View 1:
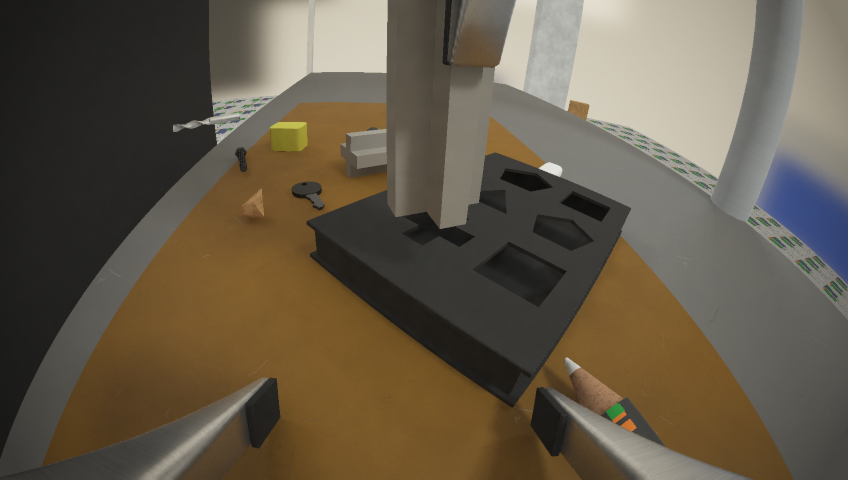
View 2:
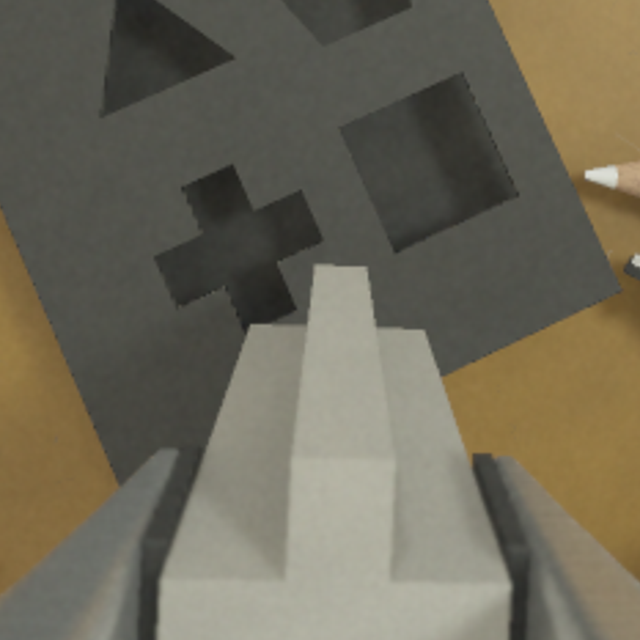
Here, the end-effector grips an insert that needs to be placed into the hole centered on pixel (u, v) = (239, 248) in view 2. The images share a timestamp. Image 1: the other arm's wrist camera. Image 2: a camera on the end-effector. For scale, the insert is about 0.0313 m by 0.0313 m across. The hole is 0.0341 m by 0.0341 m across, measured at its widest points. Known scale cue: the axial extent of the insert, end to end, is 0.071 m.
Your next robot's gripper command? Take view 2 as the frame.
Tilt the insert's tail end 4° up in the image, pivoting on its tip. Twist it 27° counterclockwise, as seen from its tail end. Move the insert 21.2 mm left and 15.0 mm up in the image. Then push it straight in.
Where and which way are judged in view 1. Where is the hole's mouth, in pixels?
[437, 225]
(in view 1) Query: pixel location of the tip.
[433, 203]
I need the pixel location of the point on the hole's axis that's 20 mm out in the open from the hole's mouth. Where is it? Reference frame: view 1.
[442, 185]
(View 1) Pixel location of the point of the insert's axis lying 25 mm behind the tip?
[438, 135]
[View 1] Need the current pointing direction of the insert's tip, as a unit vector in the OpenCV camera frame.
[-0.04, 0.81, 0.59]
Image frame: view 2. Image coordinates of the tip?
[336, 352]
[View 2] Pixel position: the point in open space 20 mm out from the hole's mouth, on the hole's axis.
[223, 265]
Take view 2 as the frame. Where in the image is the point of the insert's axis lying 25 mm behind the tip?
[336, 412]
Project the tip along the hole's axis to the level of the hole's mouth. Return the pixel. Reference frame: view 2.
[338, 319]
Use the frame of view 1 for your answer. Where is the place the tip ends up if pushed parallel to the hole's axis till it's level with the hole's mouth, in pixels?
[427, 258]
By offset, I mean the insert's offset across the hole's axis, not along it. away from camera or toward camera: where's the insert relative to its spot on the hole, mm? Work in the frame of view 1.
toward camera, 25.8 mm
